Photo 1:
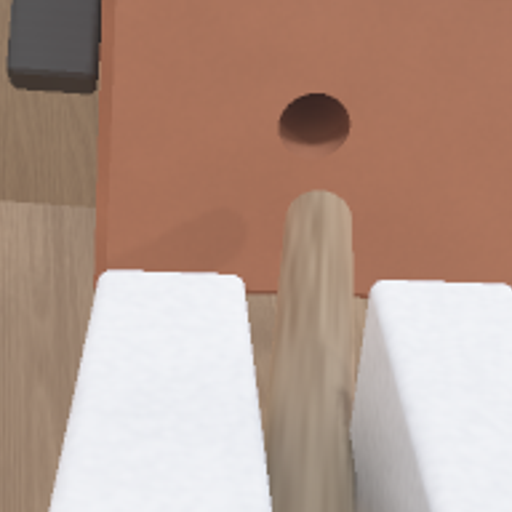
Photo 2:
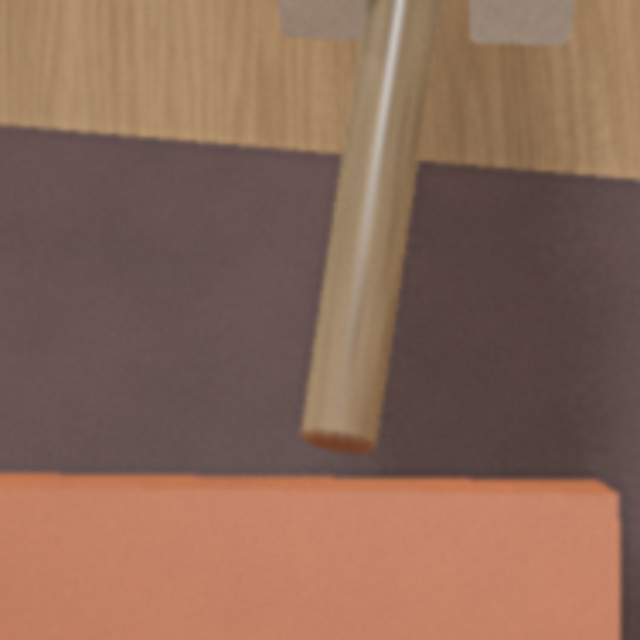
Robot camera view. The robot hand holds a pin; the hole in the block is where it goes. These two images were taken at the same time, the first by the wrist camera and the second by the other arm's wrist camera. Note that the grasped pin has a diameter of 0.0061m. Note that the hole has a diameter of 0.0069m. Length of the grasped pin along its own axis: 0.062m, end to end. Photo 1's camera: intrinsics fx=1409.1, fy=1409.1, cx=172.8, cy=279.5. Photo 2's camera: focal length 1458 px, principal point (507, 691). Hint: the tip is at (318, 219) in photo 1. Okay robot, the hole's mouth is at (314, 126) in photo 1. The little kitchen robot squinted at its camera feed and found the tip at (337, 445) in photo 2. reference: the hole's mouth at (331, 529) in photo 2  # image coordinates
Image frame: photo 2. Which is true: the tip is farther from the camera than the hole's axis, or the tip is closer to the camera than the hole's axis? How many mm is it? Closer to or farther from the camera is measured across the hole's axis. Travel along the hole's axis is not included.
Farther, 5.5 mm

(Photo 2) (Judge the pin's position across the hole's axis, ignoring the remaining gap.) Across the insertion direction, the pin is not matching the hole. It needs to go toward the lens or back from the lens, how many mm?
Toward the lens, 5.5 mm.

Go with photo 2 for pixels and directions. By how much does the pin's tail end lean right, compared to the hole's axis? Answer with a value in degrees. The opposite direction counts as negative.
7

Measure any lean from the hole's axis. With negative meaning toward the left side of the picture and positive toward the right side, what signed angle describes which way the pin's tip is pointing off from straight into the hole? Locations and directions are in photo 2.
-7°

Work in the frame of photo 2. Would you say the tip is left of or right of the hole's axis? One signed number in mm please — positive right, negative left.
0.4

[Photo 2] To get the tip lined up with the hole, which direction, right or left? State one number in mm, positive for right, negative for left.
-0.4

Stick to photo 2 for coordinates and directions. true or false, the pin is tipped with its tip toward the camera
false
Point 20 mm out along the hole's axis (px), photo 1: (340, 227)
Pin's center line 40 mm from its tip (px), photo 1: (308, 447)
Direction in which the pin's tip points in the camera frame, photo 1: [0.11, -0.42, 0.90]
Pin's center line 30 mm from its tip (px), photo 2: (390, 89)
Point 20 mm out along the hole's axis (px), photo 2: (336, 282)
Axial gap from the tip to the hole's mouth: 8.4 mm
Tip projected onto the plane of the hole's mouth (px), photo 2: (335, 546)
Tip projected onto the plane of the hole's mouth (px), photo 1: (309, 178)

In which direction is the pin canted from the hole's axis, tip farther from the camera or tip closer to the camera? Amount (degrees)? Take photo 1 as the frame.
Farther, 8 degrees

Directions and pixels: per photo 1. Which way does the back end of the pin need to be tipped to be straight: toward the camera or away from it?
The back end needs to be tipped away from the camera.
